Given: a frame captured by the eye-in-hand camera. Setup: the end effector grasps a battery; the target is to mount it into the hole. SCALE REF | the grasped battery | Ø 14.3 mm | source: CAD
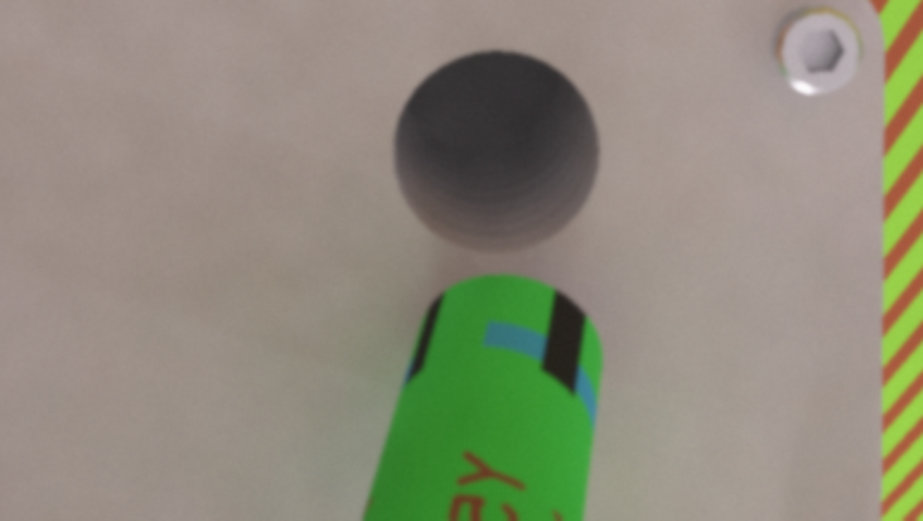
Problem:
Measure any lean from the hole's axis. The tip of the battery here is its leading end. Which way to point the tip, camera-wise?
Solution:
Away from the camera.
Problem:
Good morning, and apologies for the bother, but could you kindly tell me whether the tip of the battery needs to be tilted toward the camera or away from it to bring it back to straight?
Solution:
Away
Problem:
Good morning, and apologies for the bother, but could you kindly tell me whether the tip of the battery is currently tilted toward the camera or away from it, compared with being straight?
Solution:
Toward
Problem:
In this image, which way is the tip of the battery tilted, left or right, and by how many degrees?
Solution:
Right, 14 degrees
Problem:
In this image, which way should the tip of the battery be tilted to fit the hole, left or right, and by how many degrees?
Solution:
Left, 14 degrees
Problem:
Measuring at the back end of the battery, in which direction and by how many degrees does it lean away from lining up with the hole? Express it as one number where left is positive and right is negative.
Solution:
+14°
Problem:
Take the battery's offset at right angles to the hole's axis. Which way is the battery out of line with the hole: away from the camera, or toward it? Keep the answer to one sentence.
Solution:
It is out of line away from the camera.
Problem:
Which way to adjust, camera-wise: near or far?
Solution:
Near.
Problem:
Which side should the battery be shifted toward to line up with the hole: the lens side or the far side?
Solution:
the lens side
